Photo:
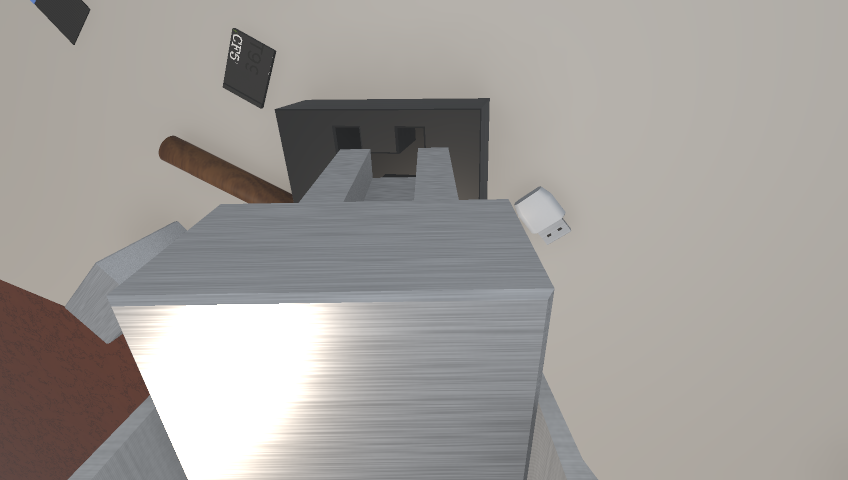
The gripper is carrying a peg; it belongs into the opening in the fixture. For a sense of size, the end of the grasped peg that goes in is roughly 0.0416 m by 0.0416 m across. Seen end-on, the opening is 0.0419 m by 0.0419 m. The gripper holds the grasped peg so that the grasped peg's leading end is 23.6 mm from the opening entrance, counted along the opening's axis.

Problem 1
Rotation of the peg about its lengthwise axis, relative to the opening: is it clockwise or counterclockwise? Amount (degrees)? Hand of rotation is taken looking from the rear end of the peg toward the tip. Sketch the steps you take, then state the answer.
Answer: Across its tip, its midline runs from (348, 199) to (445, 197)
Matched to the opening, that would run from (348, 200) to (445, 196)
So it's rolled about 1° clockwise
=> 1° clockwise
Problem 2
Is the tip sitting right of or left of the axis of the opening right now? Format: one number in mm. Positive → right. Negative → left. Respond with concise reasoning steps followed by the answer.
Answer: Tip at (397, 198), opening at (381, 173)
Gap along the axis ≈ 23.6 mm
Pushed straight in, it lands at (413, 180)
Its miss has a component of 31.5 px right
Scale that way ≈ 2.06 px/mm
Offset = 31.5 / 2.06 = 15.3 mm
=> 15.3
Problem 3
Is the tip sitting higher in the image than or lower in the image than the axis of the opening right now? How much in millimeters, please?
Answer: 1.7 mm lower
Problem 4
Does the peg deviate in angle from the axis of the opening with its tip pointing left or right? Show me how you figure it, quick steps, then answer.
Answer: Tip at (397, 198)
50 mm back along its center line: (386, 257)
If it were straight, that would be at (345, 257)
The difference has a component of 39.5 px right
At about 3.12 px/mm, that's 39.5 / 3.12 = 12.7 mm
Its rear end leans asin(12.7 / 50) = 15° that way, so its tip points left
=> Left
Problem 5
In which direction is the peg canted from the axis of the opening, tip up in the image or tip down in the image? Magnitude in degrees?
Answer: 1° down
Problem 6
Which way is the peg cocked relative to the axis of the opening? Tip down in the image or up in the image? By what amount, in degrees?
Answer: 1° down
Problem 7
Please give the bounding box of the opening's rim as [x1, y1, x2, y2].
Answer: [335, 127, 426, 217]
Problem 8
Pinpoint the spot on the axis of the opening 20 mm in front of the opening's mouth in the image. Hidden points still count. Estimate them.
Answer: (365, 188)
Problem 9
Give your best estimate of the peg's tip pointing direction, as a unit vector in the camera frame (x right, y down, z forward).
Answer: [0.00, -0.44, 0.90]
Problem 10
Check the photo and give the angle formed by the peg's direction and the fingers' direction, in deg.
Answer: 0
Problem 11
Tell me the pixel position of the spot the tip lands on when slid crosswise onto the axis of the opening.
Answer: (362, 191)
